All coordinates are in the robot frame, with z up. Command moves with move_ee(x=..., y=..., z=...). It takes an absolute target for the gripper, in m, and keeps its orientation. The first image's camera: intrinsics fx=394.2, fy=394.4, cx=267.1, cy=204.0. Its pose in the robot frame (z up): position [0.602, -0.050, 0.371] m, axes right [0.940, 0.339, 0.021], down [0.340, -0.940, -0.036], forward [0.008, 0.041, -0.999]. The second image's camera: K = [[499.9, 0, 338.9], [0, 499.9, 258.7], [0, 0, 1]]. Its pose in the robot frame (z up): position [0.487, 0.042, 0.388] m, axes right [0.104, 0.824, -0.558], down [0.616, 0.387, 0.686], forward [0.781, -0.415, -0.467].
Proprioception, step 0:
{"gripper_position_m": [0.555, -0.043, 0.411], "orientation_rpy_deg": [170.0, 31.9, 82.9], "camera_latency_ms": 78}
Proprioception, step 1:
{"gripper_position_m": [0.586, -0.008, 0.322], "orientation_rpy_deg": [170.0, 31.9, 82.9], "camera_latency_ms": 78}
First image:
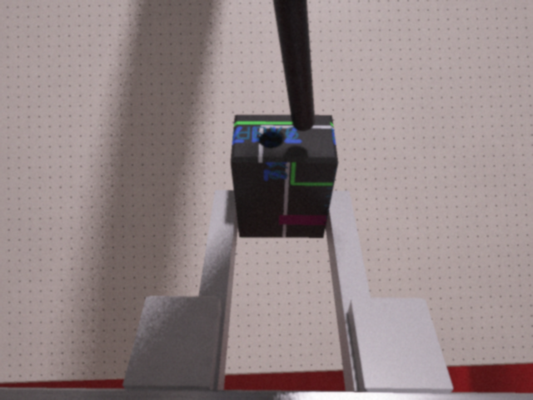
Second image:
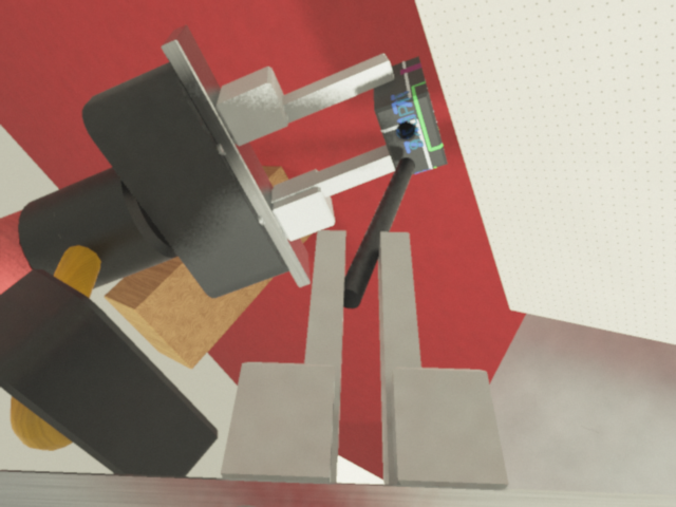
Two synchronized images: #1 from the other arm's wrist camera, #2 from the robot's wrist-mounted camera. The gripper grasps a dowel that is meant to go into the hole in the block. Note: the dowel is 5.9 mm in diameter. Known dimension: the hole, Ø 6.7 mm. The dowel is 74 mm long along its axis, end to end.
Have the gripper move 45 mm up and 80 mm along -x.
move_ee(x=0.506, y=-0.008, z=0.367)

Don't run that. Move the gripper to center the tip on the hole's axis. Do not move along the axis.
move_ee(x=0.577, y=-0.009, z=0.320)

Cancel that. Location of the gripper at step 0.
[0.555, -0.043, 0.411]
